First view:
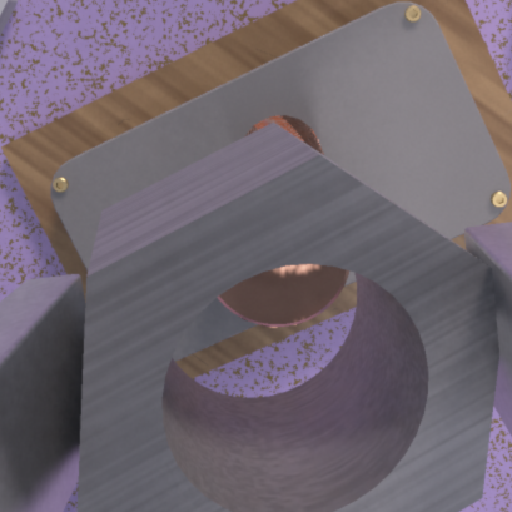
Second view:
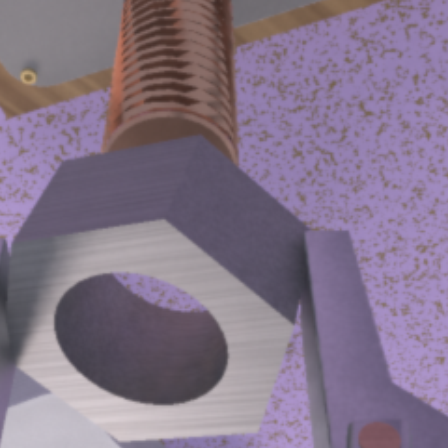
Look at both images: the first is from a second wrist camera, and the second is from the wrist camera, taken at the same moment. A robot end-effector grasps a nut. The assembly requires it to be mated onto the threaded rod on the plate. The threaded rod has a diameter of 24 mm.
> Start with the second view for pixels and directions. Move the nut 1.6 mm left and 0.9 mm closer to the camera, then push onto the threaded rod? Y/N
No. Swing the nut's rear end 12.6° right, pivoting on its leading end. Then make that move, and guide it straight on.

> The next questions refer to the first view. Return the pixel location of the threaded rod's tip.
(275,256)

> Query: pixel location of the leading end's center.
(259,302)

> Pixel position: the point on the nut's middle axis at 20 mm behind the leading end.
(298,393)

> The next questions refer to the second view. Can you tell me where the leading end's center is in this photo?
(175,251)

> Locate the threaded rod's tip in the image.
(169,170)

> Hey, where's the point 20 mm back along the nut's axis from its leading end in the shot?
(140,340)

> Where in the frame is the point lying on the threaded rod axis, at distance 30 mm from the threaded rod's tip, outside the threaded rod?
(163,294)

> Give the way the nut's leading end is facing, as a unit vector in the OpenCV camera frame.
[0.22, -0.58, 0.78]

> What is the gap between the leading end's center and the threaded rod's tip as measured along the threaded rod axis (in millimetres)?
19.5 mm

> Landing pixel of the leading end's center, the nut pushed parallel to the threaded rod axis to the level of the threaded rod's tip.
(178,174)

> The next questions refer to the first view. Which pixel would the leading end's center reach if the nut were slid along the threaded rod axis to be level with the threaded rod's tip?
(265,250)
